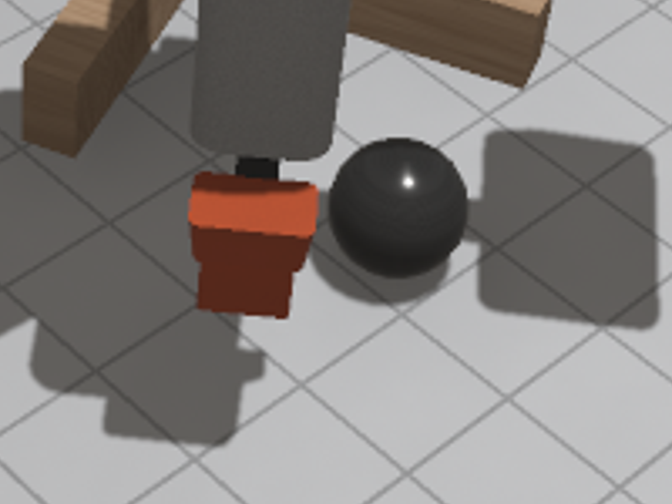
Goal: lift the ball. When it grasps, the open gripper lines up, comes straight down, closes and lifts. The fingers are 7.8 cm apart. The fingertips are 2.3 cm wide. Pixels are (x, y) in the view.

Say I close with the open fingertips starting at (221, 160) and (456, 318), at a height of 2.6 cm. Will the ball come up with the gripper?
No.
